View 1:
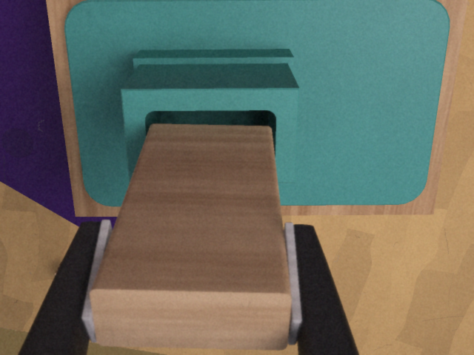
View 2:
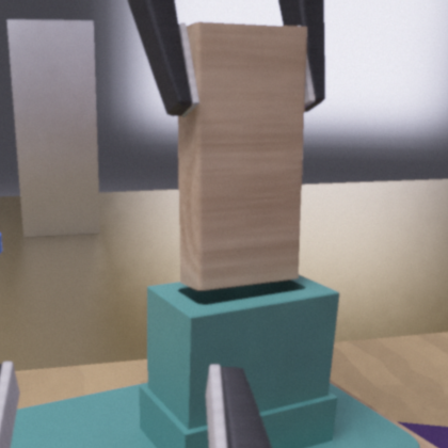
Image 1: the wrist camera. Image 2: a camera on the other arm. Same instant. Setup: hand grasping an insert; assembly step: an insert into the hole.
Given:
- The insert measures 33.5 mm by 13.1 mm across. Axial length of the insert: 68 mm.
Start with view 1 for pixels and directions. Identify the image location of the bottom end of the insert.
(210,146)

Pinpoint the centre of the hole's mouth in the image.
(211,138)

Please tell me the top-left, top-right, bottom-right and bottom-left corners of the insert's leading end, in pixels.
(149,123), (272,126), (269,168), (152,165)

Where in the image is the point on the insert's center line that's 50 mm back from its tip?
(198,255)

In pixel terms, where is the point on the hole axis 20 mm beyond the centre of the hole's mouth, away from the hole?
(208,164)

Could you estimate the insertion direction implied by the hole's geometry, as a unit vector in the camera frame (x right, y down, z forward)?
[0.00, -0.40, 0.92]

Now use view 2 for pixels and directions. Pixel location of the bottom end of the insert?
(239,280)

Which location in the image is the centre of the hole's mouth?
(242,288)

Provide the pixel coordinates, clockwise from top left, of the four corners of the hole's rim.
(174,289), (278,273), (309,288), (200,306)

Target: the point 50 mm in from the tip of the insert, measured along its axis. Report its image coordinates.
(241,101)

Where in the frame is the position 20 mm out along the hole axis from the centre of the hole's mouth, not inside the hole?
(245,221)

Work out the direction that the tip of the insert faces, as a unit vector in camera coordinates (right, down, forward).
[0.03, 0.96, 0.27]

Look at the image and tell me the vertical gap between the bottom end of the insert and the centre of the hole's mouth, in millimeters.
2.2 mm

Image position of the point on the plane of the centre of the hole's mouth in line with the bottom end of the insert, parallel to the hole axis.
(239,287)

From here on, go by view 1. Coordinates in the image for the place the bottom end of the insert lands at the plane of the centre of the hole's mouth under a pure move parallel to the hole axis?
(211,143)

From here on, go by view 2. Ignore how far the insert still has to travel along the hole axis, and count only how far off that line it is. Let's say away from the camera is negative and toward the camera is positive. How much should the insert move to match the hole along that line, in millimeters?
+1.4 mm

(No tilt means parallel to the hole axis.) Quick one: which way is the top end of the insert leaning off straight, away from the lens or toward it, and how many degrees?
Away from the lens, 6°

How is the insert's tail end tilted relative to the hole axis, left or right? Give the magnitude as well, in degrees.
Left, 2°

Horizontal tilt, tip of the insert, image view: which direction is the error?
Right

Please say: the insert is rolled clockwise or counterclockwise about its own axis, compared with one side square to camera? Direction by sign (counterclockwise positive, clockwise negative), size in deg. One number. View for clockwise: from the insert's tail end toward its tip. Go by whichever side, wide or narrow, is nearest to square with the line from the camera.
+31

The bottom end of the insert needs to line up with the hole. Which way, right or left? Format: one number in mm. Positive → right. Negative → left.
+0.9

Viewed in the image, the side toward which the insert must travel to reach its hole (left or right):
Right
